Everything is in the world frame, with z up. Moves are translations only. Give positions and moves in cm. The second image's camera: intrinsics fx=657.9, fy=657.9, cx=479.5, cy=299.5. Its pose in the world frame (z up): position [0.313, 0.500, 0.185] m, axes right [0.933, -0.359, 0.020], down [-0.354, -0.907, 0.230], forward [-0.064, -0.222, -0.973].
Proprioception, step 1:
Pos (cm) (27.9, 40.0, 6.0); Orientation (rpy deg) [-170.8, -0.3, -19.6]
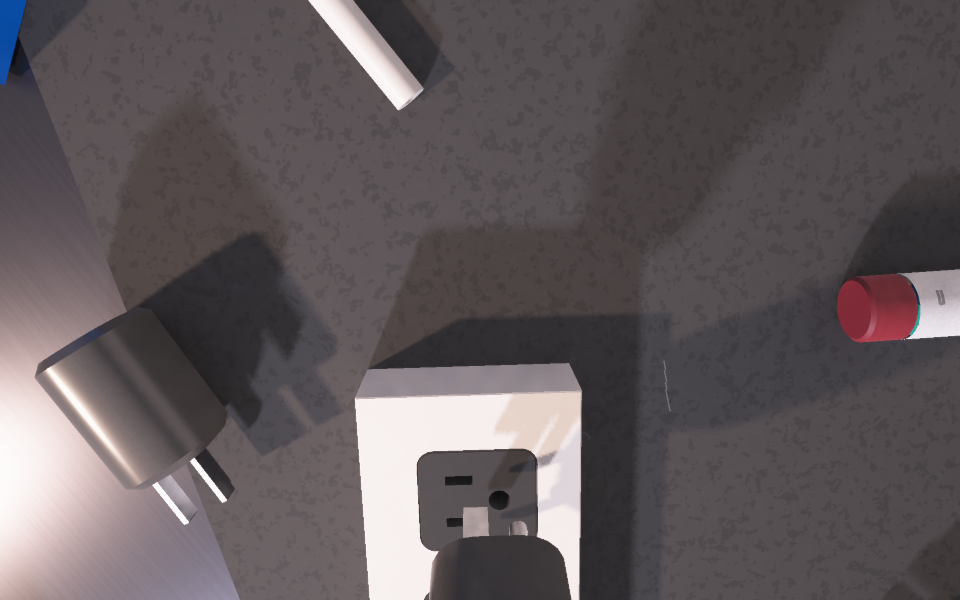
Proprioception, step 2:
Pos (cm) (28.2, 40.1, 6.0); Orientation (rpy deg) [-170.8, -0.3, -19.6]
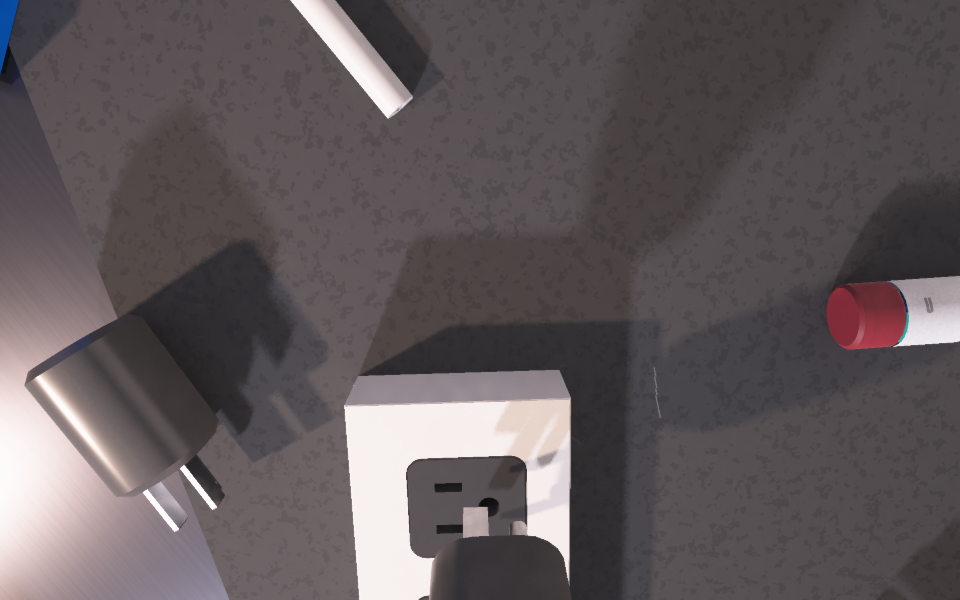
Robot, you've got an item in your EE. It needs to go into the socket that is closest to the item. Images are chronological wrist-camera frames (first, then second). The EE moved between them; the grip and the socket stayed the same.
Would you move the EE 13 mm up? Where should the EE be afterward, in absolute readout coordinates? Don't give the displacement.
(28.2, 40.1, 7.3)
